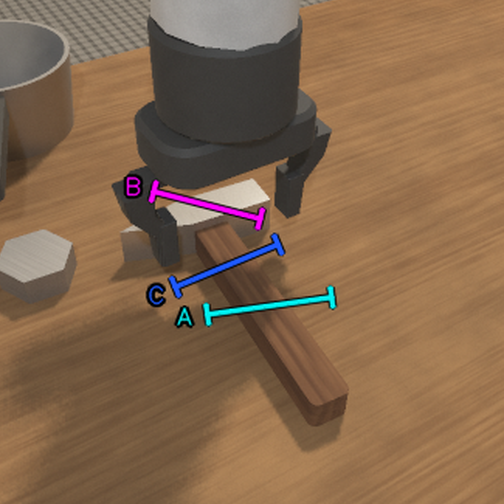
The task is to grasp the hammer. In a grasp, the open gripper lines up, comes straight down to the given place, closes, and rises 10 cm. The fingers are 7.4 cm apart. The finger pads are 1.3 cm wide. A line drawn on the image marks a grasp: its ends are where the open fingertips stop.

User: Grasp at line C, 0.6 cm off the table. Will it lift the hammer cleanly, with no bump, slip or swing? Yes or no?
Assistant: Yes
